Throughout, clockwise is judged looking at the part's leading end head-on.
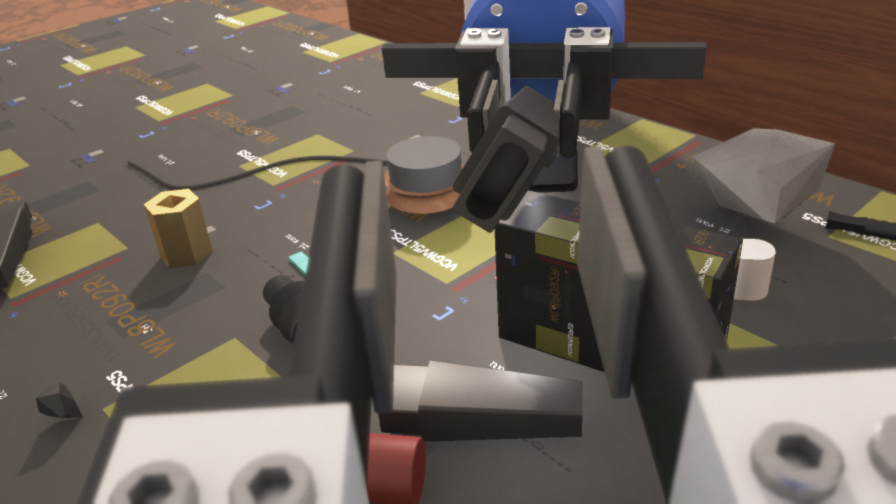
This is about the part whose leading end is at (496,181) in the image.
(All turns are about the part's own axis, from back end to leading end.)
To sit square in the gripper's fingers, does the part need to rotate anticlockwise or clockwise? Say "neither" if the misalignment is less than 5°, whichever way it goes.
Anticlockwise
